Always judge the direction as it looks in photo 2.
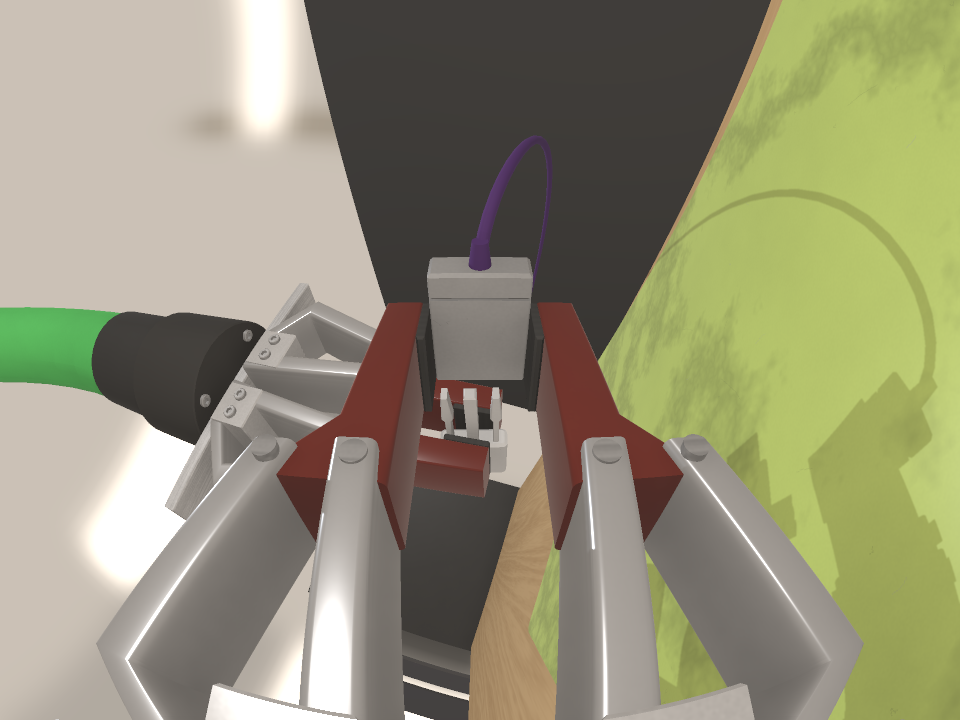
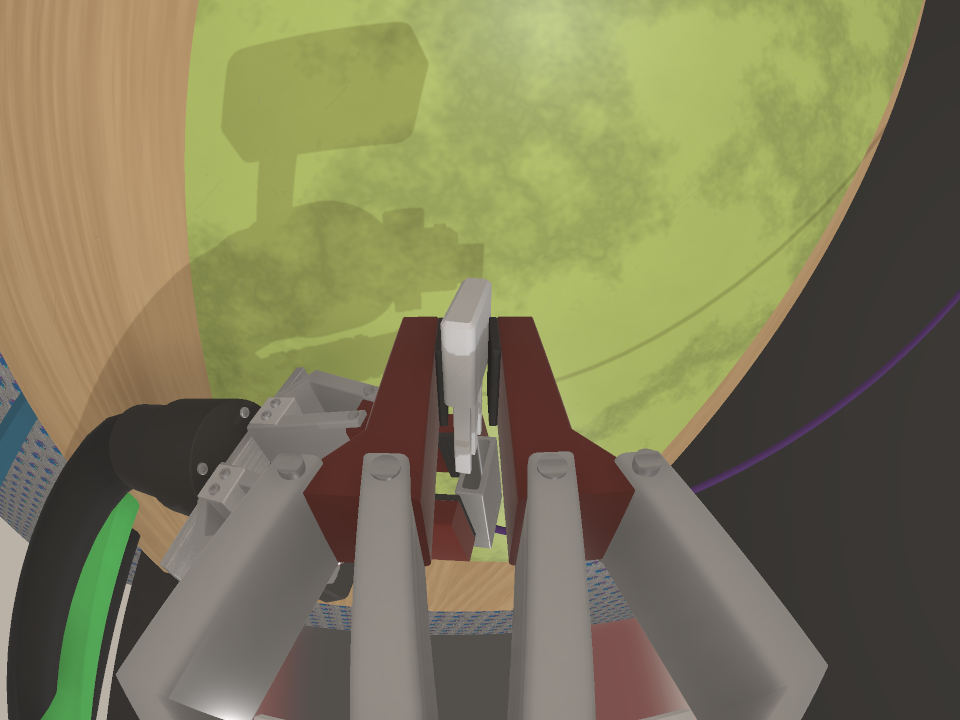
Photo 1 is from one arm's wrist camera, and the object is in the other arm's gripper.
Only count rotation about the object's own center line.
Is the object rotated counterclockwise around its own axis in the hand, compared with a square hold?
no
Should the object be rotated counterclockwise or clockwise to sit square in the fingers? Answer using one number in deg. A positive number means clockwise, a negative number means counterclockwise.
-12
